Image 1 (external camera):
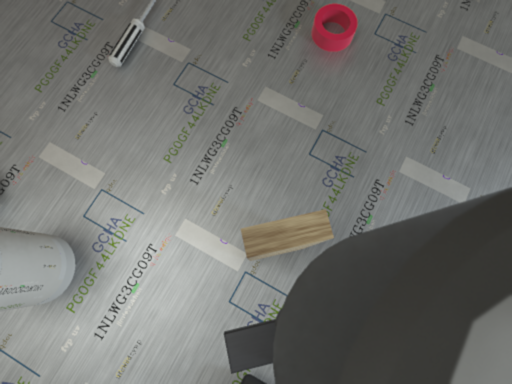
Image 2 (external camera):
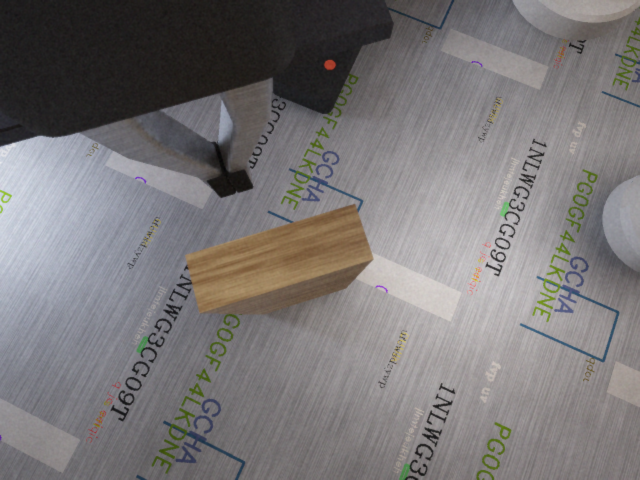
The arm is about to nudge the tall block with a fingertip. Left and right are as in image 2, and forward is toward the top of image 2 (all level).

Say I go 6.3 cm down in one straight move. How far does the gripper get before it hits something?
All the way
